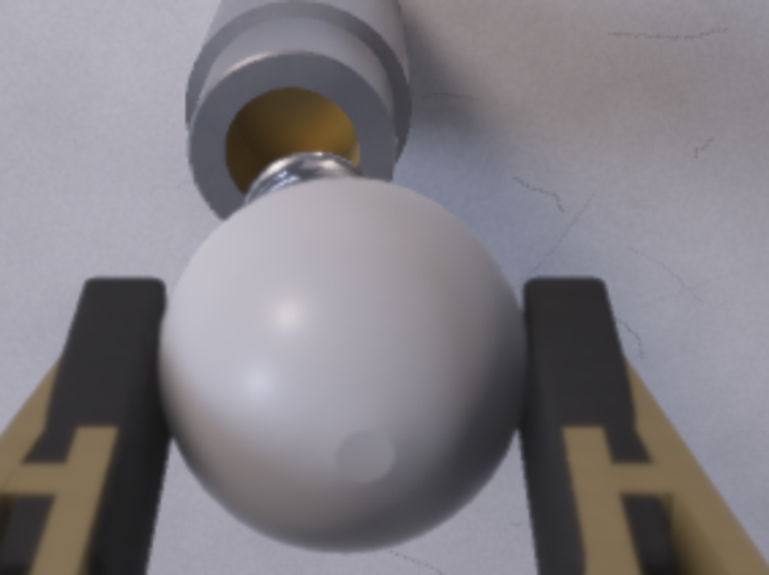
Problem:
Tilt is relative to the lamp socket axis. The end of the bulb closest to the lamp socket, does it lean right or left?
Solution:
It leans left.

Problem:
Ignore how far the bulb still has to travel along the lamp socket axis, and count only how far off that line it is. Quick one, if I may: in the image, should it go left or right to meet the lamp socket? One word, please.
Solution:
left

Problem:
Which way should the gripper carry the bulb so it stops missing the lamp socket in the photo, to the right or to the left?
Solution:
It should carry it to the left.

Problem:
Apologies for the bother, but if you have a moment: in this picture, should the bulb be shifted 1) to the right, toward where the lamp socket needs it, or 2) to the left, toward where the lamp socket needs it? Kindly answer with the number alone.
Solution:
2
